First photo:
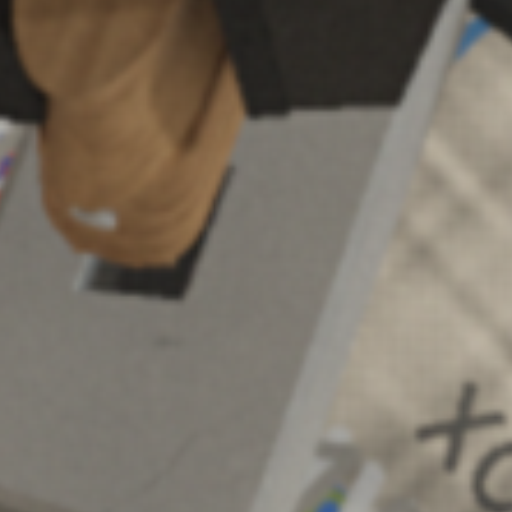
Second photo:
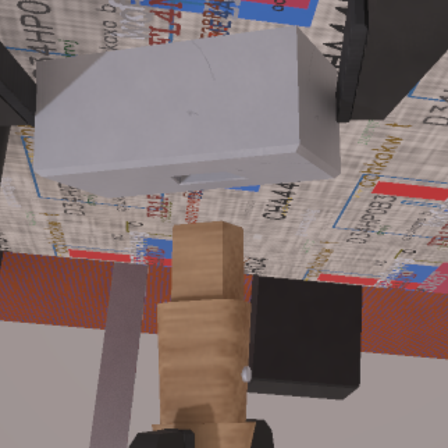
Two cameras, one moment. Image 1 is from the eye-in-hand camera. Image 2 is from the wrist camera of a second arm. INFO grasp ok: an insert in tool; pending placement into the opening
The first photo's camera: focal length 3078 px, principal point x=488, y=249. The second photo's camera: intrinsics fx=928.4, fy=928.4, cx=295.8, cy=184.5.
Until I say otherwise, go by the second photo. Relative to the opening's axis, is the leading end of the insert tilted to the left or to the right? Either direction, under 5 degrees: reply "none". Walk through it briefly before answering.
Leading end at x=204, y=226
20 mm back along its center line: x=203, y=374
If it were straight, that would be at x=205, y=374
The difference has a component of 2.3 px to the left
At about 7.57 px/mm, that's 2.3 / 7.57 = 0.3 mm
Its rear end leans asin(0.3 / 20) = 1° that way, so its leading end points to the right
=> none

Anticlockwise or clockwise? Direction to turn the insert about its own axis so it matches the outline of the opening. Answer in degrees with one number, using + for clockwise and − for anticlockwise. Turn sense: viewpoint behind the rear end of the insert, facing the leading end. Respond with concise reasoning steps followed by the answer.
Across its leading end, its midline runs from x=174, y=228 to x=235, y=223
Matched to the opening, that would run from x=175, y=228 to x=235, y=223
So it's rolled about 0°
=> 0

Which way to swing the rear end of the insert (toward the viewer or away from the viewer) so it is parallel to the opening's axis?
Away
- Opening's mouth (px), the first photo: x=158, y=217
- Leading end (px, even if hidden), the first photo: x=151, y=185
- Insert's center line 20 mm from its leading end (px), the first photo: x=141, y=91
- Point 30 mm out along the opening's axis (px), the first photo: x=104, y=58
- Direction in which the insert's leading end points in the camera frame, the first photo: [-0.09, 0.19, 0.98]
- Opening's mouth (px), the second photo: x=205, y=178
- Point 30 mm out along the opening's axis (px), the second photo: x=207, y=399
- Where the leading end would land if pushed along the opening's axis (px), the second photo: x=204, y=178
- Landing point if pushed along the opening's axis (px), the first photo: x=161, y=215
